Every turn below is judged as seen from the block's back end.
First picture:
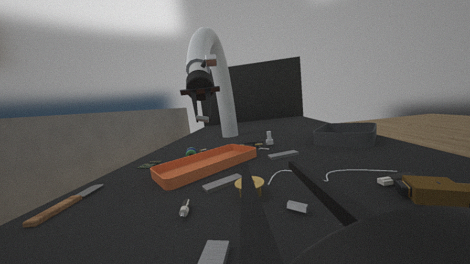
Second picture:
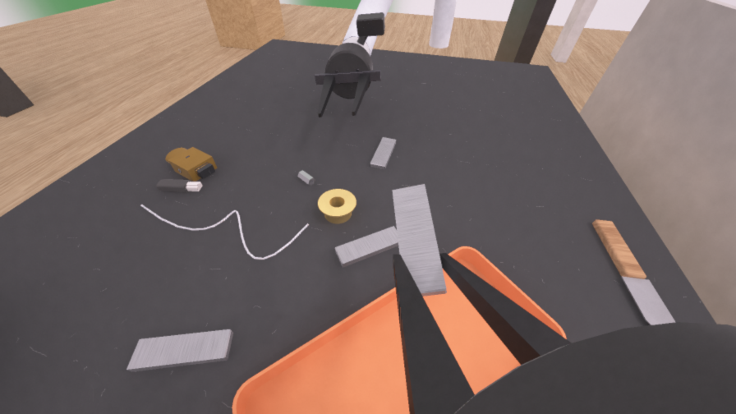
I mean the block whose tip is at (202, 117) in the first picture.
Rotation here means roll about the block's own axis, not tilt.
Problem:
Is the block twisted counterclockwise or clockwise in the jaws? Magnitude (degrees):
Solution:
counterclockwise, 16°

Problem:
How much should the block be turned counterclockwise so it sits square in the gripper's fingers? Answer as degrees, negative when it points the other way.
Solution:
-16
